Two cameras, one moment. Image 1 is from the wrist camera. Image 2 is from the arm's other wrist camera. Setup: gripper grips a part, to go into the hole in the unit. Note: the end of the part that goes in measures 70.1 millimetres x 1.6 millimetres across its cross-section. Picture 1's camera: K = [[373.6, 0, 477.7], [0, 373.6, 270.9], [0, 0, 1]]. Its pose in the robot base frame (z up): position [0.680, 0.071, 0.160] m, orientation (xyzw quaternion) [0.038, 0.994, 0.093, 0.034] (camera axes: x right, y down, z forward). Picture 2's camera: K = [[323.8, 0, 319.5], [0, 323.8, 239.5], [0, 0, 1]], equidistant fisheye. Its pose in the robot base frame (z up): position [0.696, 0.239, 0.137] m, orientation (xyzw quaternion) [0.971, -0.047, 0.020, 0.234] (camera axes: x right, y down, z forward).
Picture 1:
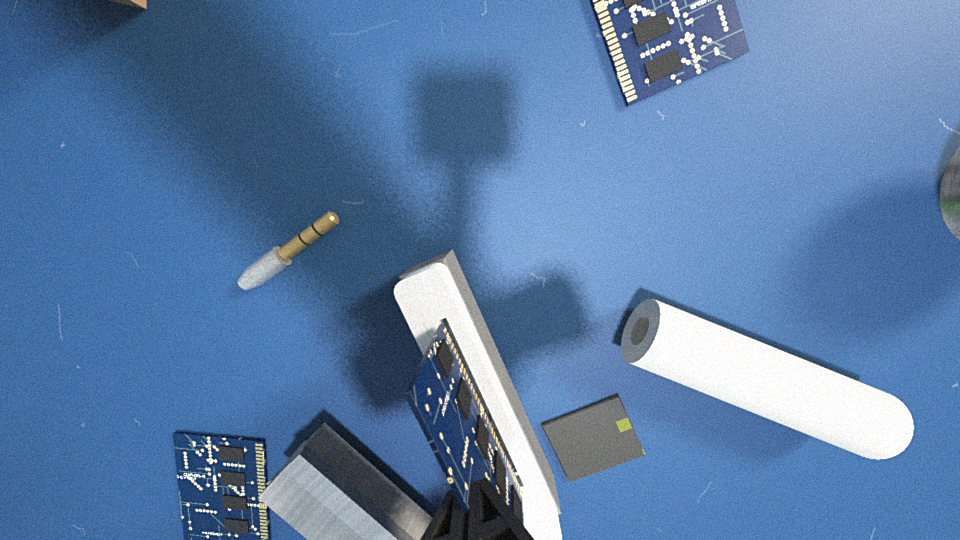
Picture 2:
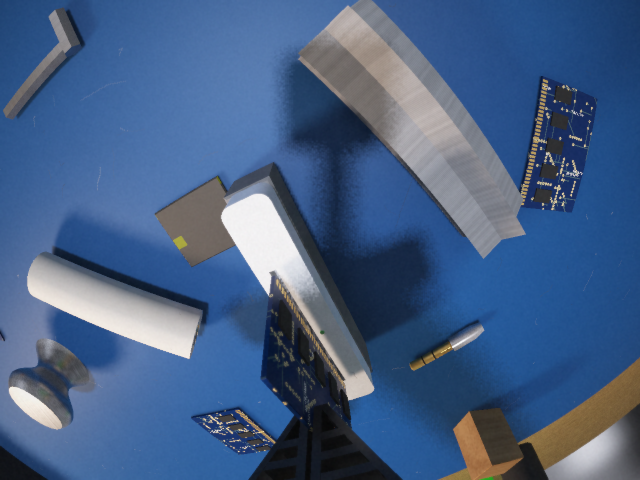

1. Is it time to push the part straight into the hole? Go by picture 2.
Yes. It's lined up and straight, so guide it straight in.
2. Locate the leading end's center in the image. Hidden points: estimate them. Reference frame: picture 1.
(482, 410)
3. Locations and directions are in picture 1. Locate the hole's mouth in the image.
(483, 406)
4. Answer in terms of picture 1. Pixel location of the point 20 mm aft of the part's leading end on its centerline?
(478, 447)
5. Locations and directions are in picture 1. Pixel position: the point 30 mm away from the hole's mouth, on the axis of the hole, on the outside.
(478, 464)
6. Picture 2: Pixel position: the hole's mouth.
(312, 335)
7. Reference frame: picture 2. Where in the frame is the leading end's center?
(313, 339)
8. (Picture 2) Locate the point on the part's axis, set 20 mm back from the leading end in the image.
(316, 376)
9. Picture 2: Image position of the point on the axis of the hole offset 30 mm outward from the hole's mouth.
(316, 392)
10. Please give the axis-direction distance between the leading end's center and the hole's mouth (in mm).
2.5 mm
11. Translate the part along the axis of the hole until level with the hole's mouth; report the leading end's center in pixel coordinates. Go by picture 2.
(313, 335)
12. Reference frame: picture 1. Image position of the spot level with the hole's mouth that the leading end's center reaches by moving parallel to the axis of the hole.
(482, 406)
